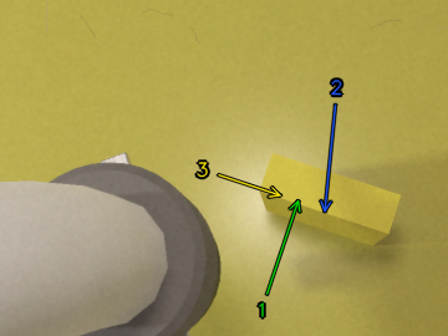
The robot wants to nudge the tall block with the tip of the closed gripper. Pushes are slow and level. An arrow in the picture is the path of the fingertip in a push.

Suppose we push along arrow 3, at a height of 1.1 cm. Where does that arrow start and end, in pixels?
From (218, 174) to (279, 195)

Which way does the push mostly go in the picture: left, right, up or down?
right

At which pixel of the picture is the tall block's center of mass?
(327, 203)

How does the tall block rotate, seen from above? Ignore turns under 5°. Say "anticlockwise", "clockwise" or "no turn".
no turn
